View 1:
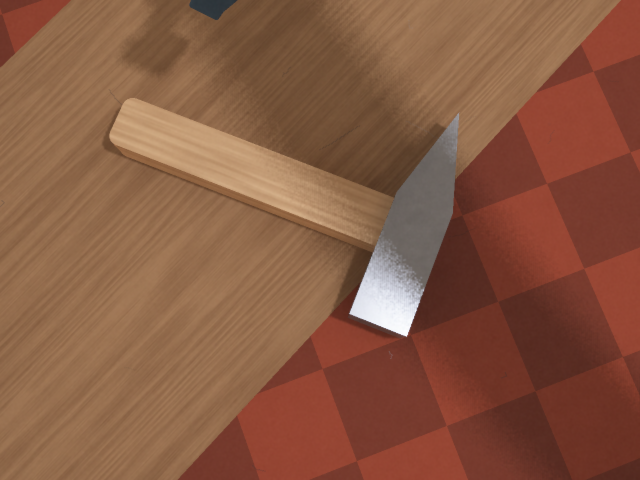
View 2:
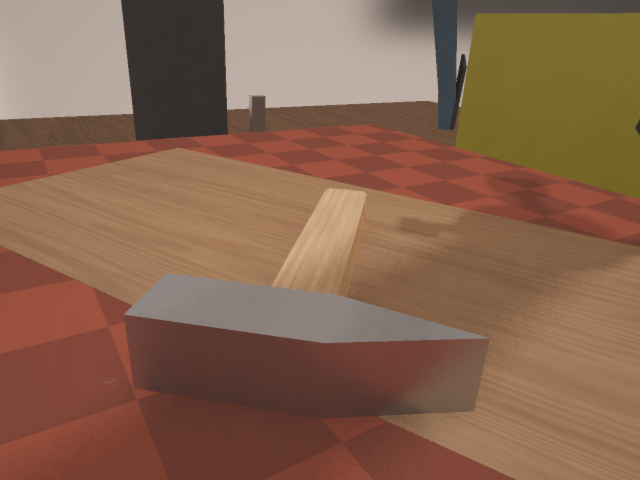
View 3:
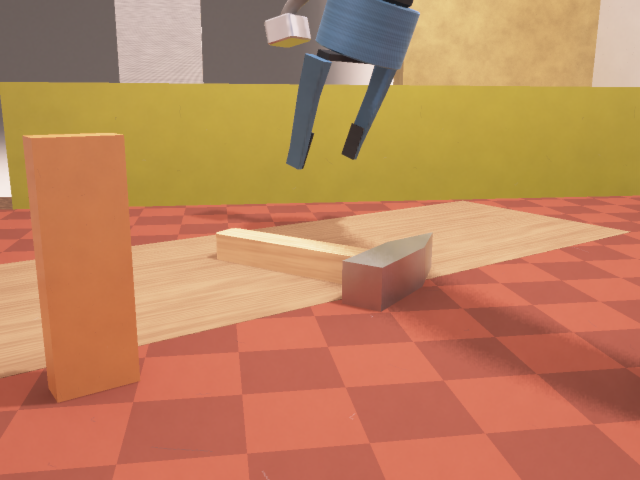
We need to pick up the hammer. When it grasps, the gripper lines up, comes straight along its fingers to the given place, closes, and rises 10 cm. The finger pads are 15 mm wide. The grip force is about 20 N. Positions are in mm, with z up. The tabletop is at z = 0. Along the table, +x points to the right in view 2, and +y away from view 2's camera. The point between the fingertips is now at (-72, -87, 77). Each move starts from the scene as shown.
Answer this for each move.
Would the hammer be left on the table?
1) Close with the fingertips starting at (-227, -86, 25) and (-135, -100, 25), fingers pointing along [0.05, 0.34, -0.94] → Yes
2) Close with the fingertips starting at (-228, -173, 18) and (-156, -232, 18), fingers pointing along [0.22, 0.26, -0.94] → Yes
